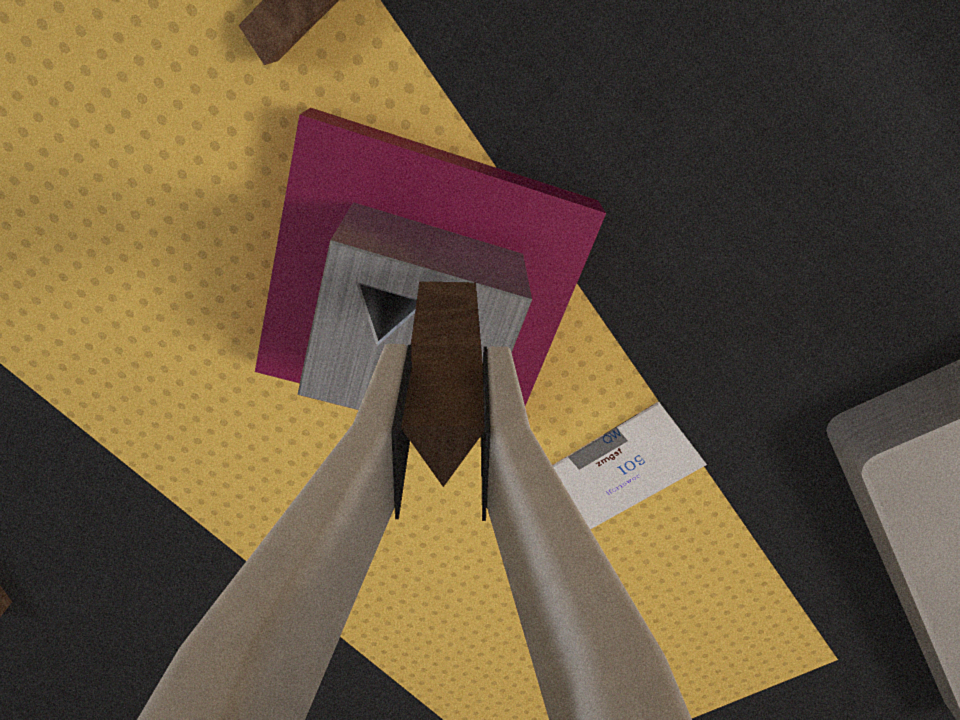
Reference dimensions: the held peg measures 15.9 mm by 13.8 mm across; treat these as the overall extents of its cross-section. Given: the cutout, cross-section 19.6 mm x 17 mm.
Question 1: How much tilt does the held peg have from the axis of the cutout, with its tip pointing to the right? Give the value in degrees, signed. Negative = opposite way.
-1.1
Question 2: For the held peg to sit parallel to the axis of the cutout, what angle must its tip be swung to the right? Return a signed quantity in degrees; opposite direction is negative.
1.1
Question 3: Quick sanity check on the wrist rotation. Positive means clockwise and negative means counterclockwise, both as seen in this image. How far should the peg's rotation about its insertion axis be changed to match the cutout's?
15.8°
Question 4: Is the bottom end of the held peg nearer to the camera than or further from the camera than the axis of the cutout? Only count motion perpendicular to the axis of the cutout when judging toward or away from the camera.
nearer
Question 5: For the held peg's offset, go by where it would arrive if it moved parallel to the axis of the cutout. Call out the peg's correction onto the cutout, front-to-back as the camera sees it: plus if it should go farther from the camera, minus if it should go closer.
+12.1 mm
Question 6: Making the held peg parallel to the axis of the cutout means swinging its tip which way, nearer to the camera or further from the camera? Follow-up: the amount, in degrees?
nearer, 1.9°
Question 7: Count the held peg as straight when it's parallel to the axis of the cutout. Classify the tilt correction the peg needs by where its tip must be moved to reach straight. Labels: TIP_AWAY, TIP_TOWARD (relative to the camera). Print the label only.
TIP_TOWARD
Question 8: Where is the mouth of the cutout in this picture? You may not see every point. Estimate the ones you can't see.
(386, 310)
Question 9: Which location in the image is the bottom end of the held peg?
(447, 297)
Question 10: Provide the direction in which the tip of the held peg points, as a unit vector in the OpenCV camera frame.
[-0.03, -0.46, 0.89]
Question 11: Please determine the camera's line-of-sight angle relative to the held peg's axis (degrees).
21.7°
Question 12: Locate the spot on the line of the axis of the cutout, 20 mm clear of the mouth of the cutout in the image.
(378, 340)
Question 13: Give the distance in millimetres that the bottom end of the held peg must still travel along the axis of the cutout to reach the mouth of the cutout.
8.9 mm
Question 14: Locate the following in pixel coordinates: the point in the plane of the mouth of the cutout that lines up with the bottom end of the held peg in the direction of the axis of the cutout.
(448, 285)
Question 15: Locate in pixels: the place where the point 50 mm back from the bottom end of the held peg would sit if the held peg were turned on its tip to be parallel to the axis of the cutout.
(439, 389)
